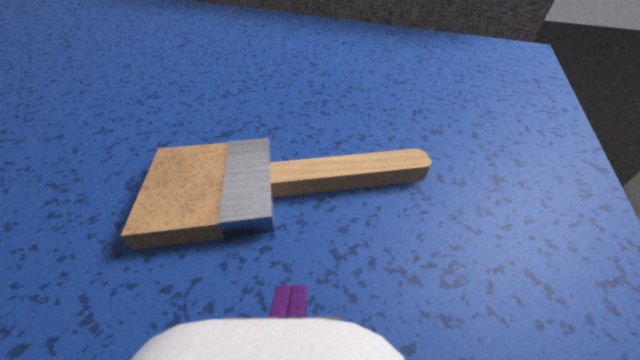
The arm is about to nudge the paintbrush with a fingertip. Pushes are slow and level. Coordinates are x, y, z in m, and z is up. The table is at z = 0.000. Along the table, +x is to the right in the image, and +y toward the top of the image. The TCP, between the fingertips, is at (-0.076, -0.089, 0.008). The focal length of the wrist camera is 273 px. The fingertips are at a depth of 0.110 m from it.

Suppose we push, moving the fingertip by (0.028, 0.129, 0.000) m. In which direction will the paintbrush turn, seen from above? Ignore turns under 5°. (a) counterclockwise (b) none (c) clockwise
a
